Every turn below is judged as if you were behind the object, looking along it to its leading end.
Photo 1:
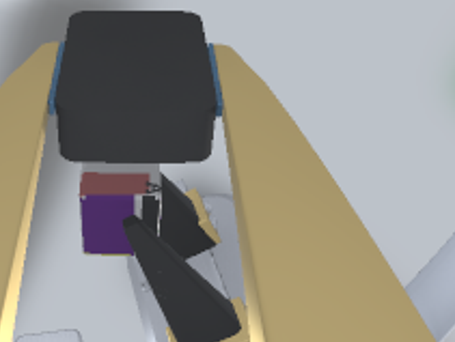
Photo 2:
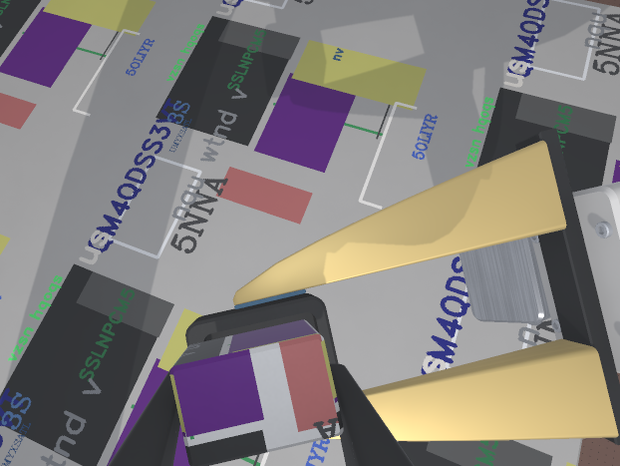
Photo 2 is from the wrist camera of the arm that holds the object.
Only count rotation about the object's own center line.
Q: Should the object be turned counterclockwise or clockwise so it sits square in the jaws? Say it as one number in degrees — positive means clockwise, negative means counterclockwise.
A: 11

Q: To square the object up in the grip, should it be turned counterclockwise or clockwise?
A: Clockwise
